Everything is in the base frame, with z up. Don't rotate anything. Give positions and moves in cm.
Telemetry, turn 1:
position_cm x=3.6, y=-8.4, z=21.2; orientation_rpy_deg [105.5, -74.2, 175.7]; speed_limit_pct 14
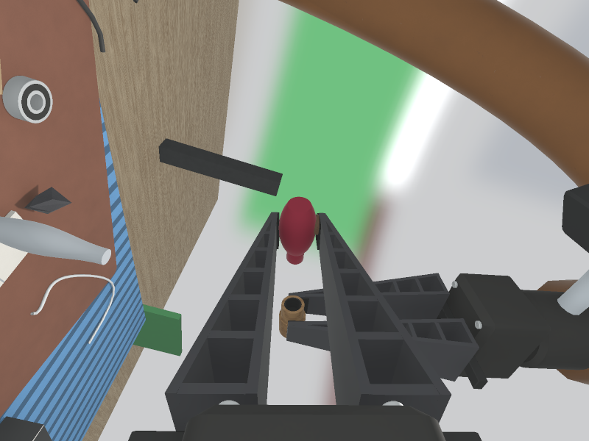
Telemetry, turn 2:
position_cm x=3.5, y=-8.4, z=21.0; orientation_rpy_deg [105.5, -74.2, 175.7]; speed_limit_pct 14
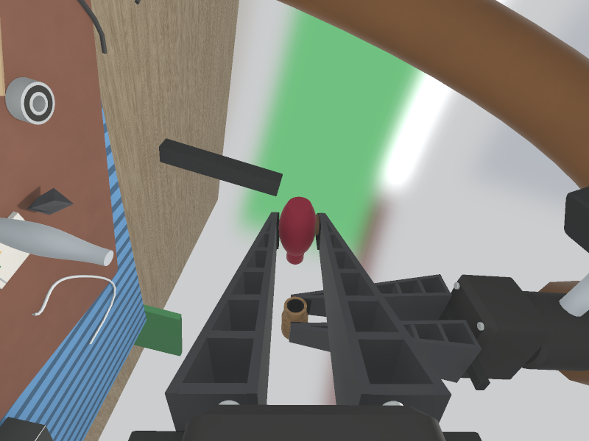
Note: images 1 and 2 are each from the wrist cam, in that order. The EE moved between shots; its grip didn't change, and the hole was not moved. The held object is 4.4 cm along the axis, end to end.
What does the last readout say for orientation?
[105.5, -74.2, 175.7]
